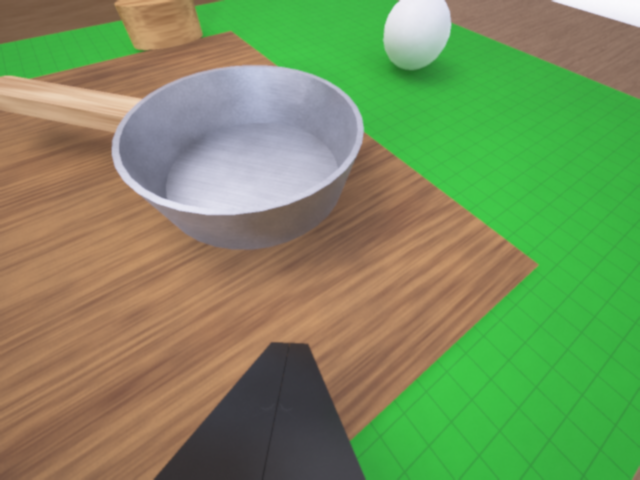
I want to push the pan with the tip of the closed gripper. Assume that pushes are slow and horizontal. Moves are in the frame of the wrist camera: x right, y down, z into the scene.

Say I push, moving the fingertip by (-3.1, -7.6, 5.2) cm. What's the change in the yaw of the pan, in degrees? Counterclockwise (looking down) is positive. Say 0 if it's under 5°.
0

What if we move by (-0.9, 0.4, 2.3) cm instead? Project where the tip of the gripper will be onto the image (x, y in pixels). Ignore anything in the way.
(275, 336)

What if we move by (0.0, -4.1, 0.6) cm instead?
(291, 236)

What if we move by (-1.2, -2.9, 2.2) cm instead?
(269, 263)

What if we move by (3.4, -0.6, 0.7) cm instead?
(379, 326)

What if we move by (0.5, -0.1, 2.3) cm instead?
(305, 326)

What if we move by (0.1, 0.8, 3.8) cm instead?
(299, 334)

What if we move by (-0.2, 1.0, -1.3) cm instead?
(279, 395)
